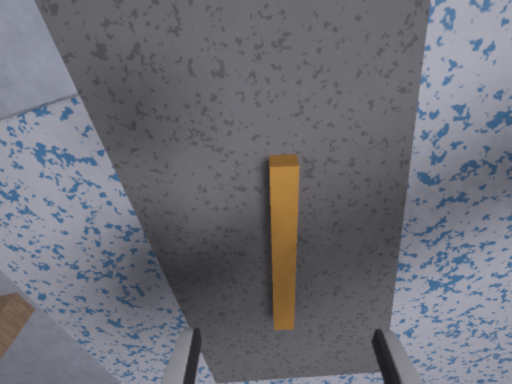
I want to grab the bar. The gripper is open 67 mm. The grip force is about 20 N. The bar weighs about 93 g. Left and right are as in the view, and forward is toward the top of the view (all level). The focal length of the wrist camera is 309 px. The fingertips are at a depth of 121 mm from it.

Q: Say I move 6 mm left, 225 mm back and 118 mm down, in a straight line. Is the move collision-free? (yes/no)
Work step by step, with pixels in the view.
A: Path of the gripper's tip: (286, 334) to (262, 352)
Height above the table: 162 mm to 44 mm
Nothing is in the way.
Answer: yes

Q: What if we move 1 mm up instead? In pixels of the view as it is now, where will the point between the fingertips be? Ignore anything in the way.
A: (286, 337)

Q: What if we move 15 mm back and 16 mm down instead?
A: (281, 321)

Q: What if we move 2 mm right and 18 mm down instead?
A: (287, 296)

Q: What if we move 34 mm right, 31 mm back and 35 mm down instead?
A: (341, 307)
